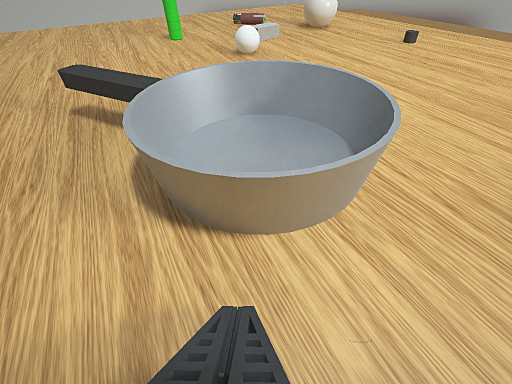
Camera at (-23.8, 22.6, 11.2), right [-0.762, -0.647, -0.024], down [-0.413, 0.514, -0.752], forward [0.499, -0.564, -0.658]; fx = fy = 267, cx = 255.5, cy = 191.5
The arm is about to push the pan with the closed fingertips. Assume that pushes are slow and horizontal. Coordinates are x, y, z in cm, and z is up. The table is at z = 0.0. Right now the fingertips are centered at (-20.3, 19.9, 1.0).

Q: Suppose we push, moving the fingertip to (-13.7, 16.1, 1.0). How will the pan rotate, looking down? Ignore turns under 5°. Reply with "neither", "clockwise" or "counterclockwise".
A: clockwise

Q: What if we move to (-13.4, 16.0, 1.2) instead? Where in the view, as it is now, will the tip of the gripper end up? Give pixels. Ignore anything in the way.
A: (196, 189)

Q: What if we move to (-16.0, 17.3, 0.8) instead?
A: (211, 228)

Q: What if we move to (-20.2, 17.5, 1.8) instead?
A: (274, 264)
